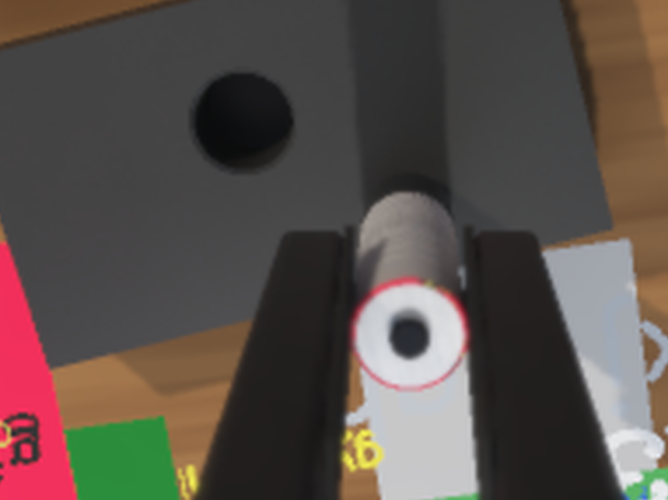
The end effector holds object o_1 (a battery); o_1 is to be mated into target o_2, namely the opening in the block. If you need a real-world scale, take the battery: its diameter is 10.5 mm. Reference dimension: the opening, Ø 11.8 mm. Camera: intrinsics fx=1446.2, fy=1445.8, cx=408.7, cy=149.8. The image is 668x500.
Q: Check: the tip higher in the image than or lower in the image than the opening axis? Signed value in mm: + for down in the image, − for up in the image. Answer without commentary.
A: 10.8
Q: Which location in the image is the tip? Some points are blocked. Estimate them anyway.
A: [407, 214]
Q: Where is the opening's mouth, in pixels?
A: [243, 122]
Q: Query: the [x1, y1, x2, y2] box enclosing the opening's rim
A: [193, 73, 292, 170]
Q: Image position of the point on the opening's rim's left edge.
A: [193, 122]
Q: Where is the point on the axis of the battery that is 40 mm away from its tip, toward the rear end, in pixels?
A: [409, 322]
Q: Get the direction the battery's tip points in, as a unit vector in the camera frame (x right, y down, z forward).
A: [-0.01, -0.20, 0.98]
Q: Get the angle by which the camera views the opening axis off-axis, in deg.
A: 12 degrees
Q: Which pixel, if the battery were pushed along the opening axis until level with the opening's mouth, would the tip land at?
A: [407, 211]
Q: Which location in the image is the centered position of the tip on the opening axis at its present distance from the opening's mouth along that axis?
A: [241, 125]
